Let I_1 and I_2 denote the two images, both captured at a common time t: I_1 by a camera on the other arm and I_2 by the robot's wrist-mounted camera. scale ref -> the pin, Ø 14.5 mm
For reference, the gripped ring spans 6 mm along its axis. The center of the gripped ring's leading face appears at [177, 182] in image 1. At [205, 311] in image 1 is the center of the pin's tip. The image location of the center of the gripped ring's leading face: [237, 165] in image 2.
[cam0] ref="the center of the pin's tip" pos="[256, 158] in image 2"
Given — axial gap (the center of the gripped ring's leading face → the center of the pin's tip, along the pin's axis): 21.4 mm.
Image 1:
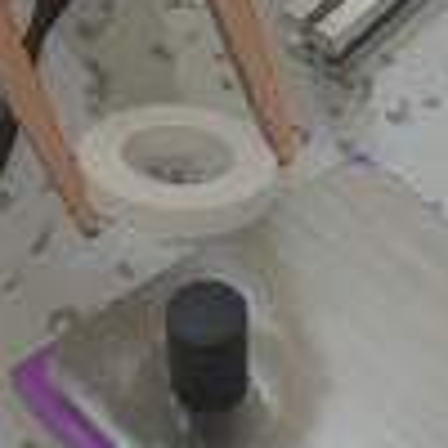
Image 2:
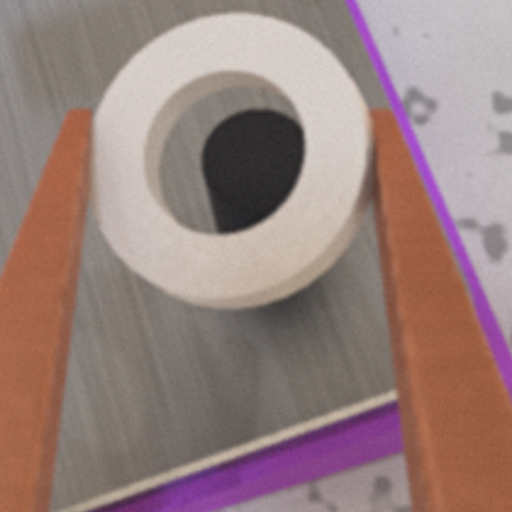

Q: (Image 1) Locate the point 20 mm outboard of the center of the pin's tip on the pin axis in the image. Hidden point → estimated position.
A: [200, 237]

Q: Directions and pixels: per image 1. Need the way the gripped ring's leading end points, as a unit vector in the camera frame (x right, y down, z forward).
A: [-0.17, 0.81, 0.57]

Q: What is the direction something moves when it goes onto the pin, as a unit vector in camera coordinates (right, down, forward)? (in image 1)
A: [-0.10, 0.64, 0.76]

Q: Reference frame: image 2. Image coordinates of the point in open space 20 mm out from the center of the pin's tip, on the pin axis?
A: [241, 80]

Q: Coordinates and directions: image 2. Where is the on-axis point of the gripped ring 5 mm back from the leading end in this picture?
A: [225, 153]

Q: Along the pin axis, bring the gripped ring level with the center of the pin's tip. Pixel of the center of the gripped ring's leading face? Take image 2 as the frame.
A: [254, 244]

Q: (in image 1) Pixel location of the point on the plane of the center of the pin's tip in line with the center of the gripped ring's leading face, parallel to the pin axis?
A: [184, 263]

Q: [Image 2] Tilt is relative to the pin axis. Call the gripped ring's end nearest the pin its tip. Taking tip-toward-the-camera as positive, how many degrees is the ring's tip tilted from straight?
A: -9.2 degrees

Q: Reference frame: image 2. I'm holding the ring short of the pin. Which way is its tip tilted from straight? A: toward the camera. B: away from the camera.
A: B

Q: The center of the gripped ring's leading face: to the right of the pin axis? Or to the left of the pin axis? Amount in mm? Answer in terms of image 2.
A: 2.5 mm left

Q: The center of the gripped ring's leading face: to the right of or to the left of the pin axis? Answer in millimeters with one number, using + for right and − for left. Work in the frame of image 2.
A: -2.5

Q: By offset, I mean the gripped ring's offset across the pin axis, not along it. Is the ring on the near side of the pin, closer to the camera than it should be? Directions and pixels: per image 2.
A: Yes

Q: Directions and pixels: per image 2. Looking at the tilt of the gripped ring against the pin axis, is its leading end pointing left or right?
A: right

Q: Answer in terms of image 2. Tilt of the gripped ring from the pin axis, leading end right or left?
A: right

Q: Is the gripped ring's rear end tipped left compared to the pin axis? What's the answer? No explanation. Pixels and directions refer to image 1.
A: no
